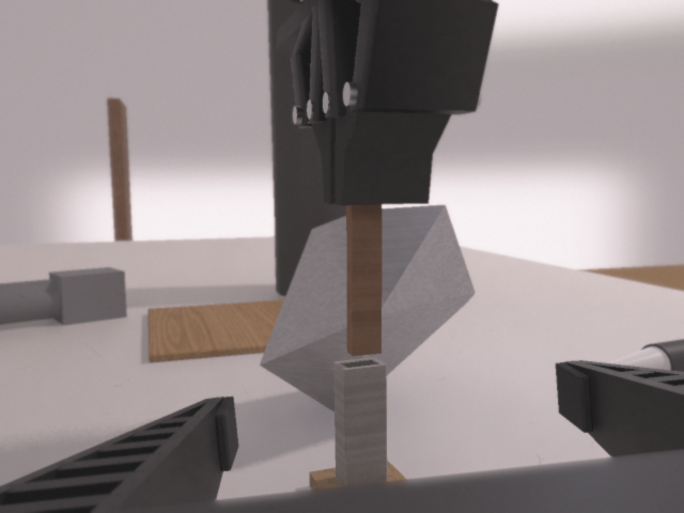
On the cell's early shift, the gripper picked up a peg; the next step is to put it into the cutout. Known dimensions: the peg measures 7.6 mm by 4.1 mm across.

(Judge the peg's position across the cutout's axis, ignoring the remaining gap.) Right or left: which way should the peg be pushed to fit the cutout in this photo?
It should be pushed to the left.

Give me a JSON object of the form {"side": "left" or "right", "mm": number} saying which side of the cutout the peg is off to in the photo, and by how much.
{"side": "right", "mm": 1}

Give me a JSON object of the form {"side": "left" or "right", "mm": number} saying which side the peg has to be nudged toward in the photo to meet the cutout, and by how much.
{"side": "left", "mm": 1}
